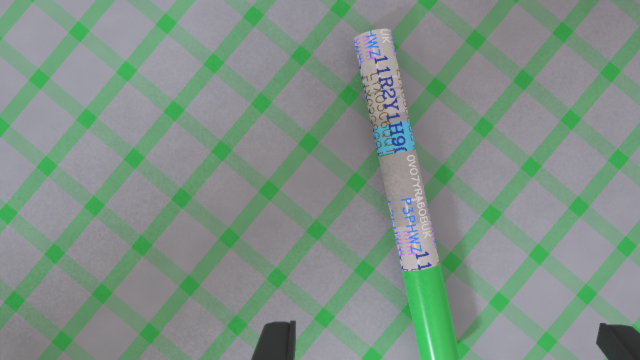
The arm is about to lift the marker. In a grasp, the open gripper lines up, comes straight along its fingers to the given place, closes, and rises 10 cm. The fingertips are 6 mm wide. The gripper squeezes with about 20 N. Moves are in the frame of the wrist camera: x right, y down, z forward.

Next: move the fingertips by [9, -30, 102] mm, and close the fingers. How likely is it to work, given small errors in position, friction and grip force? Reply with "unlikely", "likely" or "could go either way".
could go either way

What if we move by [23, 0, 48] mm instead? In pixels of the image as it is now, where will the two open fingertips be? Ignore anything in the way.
[373, 290] and [595, 292]

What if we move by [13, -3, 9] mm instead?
[348, 309] and [631, 311]

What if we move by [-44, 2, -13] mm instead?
[94, 354] and [426, 357]

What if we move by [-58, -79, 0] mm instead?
[56, 3] and [357, 5]

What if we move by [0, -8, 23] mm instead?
[299, 278] and [556, 280]

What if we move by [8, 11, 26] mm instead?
[327, 343] and [579, 345]

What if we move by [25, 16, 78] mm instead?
[371, 316] and [563, 318]
